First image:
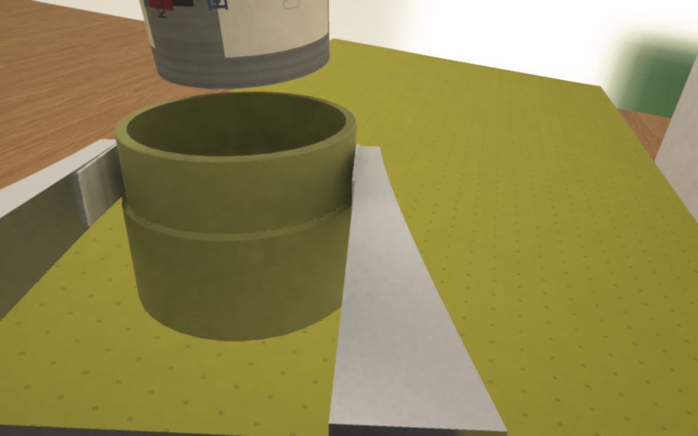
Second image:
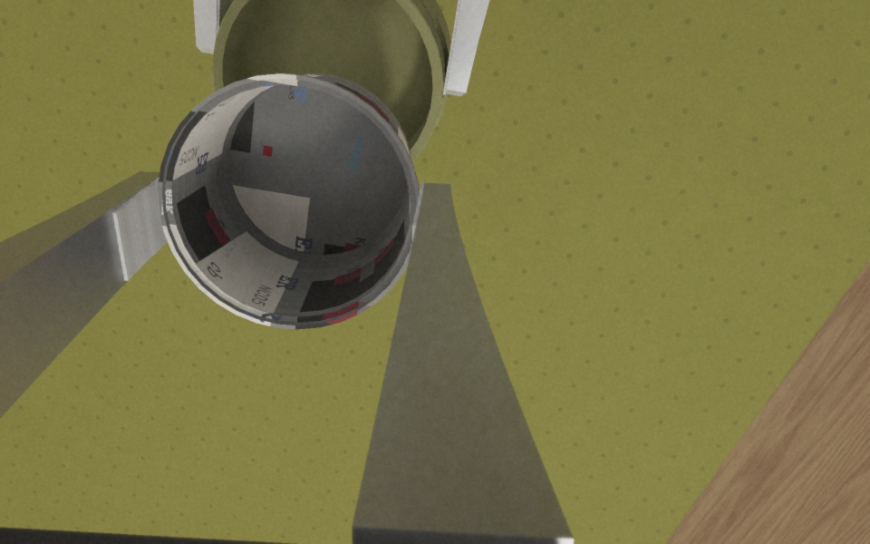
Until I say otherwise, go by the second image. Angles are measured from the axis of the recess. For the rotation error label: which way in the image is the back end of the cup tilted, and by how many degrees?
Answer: Right, 3.1°

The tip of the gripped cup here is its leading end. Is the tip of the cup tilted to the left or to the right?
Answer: The tip is tilted to the left.

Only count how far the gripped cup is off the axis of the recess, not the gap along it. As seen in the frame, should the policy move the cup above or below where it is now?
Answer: Above

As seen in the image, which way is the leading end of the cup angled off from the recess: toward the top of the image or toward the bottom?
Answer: bottom
